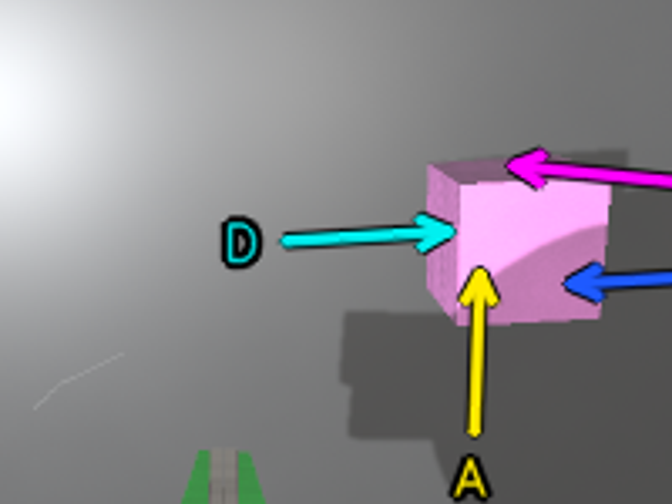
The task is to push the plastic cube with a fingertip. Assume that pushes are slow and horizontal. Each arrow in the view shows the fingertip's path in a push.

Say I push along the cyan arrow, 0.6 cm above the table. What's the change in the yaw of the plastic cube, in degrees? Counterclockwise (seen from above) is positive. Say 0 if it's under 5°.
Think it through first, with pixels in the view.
The push goes from (286, 241) to (447, 231).
In the view, it goes mostly right.
The center of mass is at (509, 236). Projected to the push's height, it's at (496, 227).
The push's line passes through the center of mass.
Pushing right, through the center of mass, slides it with almost no turn.
Answer: 0
